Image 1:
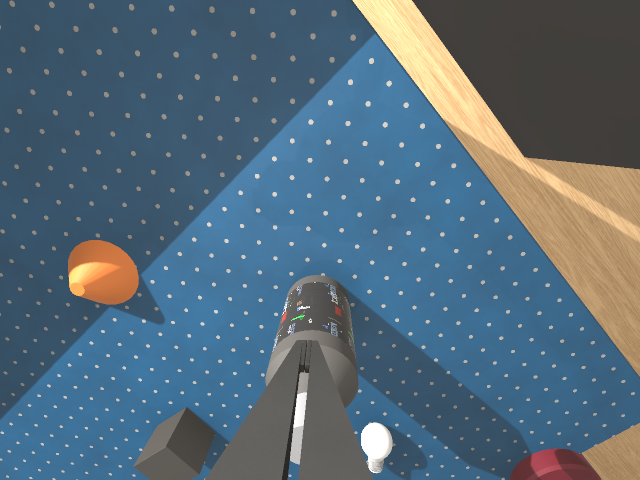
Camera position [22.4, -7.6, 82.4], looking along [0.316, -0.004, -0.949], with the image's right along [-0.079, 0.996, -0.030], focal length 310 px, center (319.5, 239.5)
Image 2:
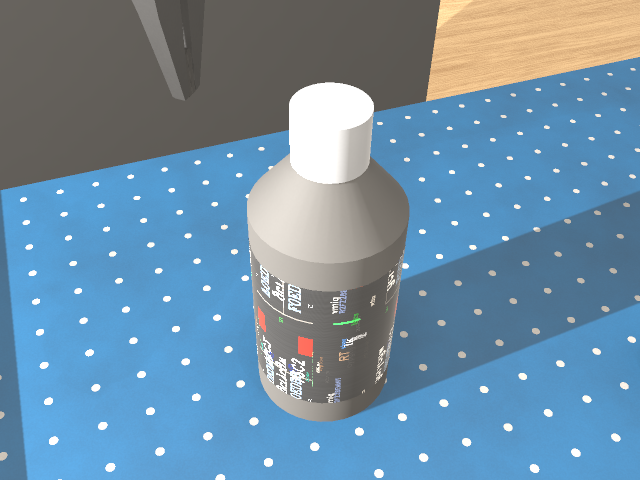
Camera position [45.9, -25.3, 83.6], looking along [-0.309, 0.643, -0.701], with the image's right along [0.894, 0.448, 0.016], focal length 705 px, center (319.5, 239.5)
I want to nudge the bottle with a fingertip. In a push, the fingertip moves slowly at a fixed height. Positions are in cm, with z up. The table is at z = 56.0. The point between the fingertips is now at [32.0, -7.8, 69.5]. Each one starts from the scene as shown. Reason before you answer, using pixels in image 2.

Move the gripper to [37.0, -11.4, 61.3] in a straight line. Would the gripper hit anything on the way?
Path of the gripper's tip: [186, 93] to [265, 355]
Height above the table: 13.5 cm to 5.3 cm
After 5.8 cm, a finger hits the bottle at [247, 208].
Answer: Yes.

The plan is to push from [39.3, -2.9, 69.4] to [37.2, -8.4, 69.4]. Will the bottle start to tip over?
Center of mass: [325, 279]
Path: [424, 81] to [307, 145]
The push is 13.4 cm up, and the edge of the base is 3.0 cm past the center of mass.
Tipping takes table friction over about 0.2, and most tables have more.
Answer: Yes
